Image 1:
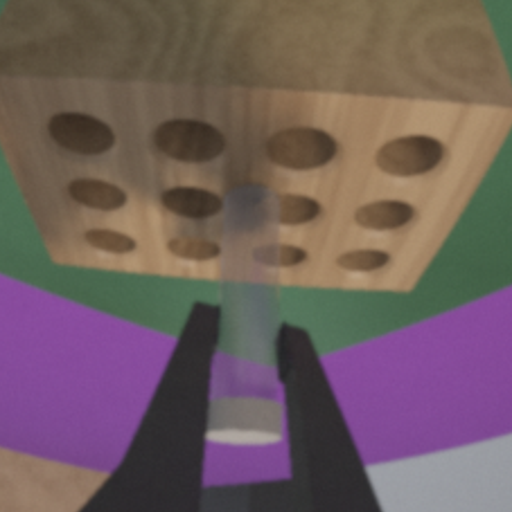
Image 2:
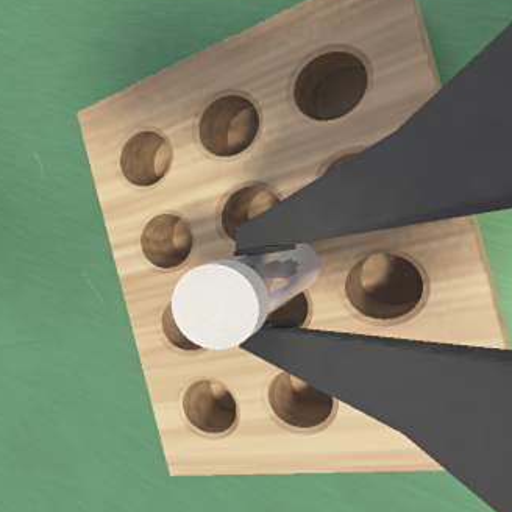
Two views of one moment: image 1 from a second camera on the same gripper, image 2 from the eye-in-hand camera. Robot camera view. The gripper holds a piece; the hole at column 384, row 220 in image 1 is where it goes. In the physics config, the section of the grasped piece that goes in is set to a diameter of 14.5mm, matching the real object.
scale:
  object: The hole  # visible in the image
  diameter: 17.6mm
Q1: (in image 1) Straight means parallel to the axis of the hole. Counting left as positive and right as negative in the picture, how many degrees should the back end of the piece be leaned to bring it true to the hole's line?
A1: 2°
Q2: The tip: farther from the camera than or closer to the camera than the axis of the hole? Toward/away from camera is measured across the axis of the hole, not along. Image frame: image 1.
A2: Closer
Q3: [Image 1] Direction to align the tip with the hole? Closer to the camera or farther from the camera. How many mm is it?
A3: Farther, 14 mm
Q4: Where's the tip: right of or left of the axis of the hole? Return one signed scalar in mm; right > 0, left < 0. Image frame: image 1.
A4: -37
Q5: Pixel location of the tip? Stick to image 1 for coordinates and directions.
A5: [252, 197]
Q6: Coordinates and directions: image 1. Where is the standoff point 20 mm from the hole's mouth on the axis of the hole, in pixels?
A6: [388, 284]
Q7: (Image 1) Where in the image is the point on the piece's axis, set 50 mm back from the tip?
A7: [245, 379]
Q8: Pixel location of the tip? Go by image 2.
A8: [292, 265]
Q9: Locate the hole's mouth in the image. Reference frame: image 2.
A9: [298, 399]
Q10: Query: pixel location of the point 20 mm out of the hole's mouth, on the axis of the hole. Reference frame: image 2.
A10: [279, 420]
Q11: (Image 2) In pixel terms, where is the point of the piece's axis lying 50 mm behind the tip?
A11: [235, 295]
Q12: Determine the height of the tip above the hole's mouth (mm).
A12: 0 mm
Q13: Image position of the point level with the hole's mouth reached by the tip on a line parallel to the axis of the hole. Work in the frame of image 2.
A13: [292, 265]
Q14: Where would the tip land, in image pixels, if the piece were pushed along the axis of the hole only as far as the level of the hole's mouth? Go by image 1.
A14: [252, 196]
